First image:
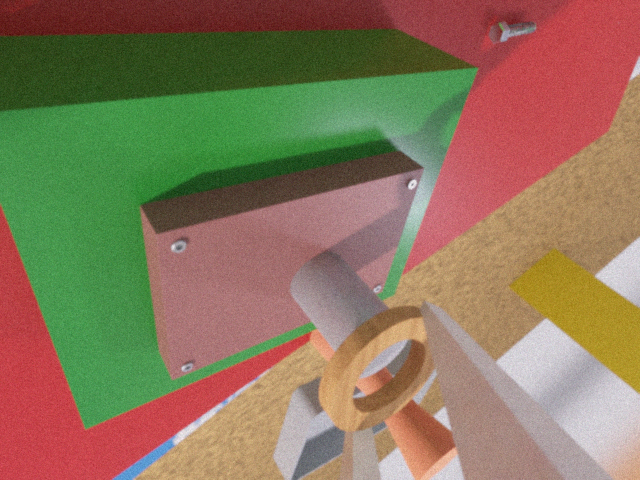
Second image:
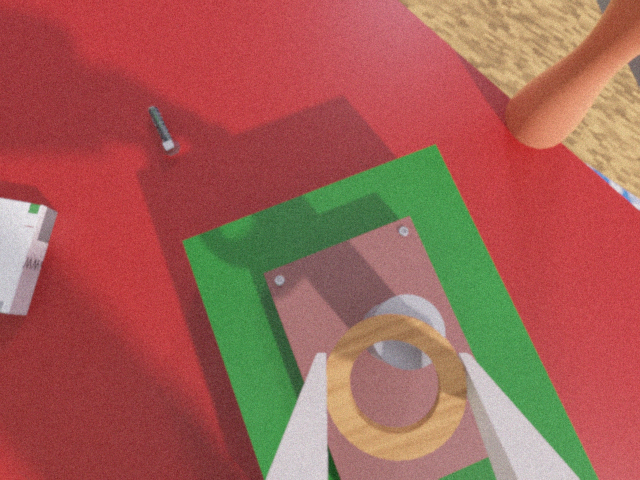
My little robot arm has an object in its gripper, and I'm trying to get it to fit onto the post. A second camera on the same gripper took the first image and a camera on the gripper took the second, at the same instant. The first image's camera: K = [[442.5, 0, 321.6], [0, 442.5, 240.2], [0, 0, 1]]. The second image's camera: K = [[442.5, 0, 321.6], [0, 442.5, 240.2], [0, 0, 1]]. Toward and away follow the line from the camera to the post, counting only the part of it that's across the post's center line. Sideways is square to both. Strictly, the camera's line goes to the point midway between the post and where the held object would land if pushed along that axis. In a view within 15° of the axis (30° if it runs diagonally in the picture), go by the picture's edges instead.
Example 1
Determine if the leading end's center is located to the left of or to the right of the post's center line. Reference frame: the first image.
left
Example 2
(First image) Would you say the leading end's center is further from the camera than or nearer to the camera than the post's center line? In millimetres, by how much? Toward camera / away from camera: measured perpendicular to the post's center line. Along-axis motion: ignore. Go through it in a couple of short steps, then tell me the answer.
Leading end at [377, 362], post at [381, 353]
Gap along the axis ≈ 7.3 mm
Pushed straight on, it lands at [362, 344]
Its miss has a component of 18.9 px nearer to the camera
Scale that way ≈ 1.18 px/mm
Offset = 18.9 / 1.18 = 16.0 mm
Final answer: nearer, 16.0 mm
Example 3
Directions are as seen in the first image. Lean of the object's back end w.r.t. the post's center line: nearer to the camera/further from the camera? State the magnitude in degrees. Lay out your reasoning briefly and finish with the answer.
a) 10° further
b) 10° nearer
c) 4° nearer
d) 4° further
Leading end at [377, 362]
10 mm back along its center line: [399, 386]
If it were straight, that would be at [399, 389]
The difference has a component of 1.8 px nearer to the camera
At about 1.04 px/mm, that's 1.8 / 1.04 = 1.7 mm
Its back end leans asin(1.7 / 10) = 10° that way, so its leading end points further from the camera
Final answer: b
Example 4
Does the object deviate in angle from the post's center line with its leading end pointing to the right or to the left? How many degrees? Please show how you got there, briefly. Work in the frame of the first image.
Leading end at [377, 362]
10 mm back along its center line: [399, 386]
If it were straight, that would be at [399, 389]
The difference has a component of 2.0 px to the right
At about 3.56 px/mm, that's 2.0 / 3.56 = 0.6 mm
Its back end leans asin(0.6 / 10) = 3° that way, so its leading end points to the left
Final answer: left, 3°
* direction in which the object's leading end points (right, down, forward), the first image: [-0.53, -0.47, 0.71]
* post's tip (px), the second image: [408, 331]
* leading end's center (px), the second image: [393, 382]
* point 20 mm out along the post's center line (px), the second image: [421, 331]
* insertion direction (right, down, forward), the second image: [0.00, 0.21, 0.98]
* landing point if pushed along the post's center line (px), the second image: [389, 379]
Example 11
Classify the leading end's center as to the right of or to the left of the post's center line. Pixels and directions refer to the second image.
left
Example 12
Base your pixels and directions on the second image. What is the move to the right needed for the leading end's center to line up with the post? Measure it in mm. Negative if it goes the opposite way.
6.5
